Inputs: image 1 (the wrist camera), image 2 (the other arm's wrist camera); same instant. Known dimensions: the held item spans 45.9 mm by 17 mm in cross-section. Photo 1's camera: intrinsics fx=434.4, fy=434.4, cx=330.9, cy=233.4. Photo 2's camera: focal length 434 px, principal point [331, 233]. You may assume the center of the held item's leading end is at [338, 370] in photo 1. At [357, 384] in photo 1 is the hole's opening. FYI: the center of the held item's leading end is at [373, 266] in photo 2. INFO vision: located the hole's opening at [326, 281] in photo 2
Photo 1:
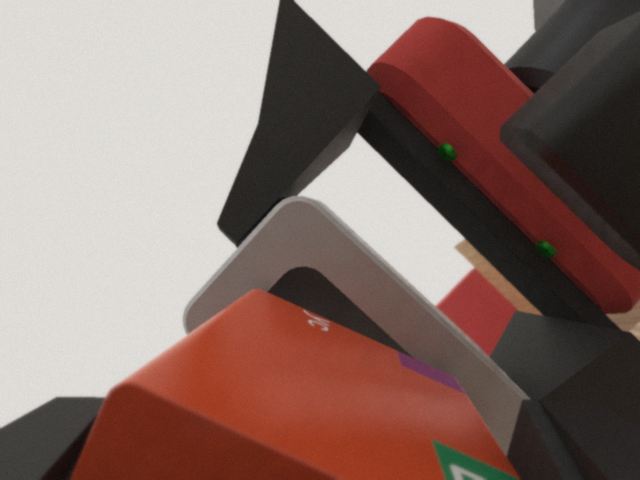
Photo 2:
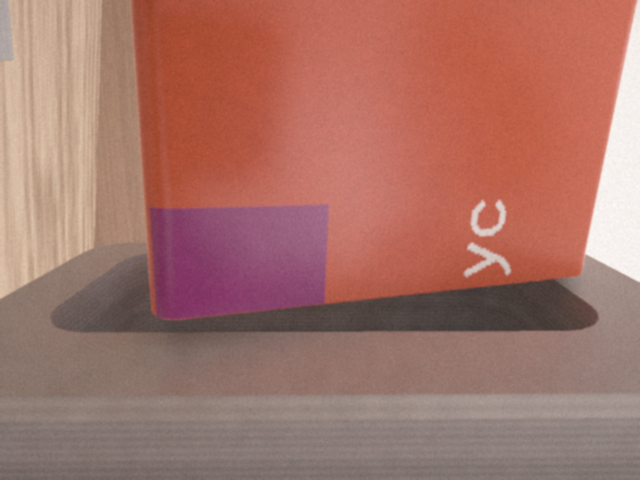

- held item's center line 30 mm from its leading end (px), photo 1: [331, 449]
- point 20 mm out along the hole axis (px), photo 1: [361, 436]
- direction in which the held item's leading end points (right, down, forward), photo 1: [0.05, -0.03, 1.00]
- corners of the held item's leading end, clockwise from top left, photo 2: [155, 256], [489, 236], [590, 275], [150, 324]
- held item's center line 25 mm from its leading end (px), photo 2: [391, 23]
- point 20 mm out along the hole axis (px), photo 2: [327, 97]
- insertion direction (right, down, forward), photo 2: [-0.01, 0.97, 0.26]
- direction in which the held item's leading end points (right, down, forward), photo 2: [-0.04, 0.96, 0.26]
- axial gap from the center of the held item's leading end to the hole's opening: 1.9 mm
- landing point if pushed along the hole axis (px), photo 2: [373, 282]
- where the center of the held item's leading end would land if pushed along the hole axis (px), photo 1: [339, 366]
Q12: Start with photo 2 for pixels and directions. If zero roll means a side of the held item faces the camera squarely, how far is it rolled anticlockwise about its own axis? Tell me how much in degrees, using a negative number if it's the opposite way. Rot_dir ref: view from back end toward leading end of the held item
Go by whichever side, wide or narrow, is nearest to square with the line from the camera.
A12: 26.7
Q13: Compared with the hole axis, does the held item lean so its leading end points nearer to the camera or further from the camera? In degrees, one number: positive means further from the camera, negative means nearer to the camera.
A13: -0.1
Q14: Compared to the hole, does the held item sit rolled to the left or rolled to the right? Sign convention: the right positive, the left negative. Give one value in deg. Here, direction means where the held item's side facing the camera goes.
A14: 19.0
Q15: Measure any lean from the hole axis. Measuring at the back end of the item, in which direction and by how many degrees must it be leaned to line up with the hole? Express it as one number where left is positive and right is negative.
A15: +2.2°
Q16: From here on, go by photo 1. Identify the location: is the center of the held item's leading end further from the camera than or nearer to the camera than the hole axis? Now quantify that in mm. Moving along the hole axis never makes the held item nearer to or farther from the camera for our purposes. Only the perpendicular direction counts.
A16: nearer, 3.9 mm
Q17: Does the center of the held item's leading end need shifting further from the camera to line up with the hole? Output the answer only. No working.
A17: yes
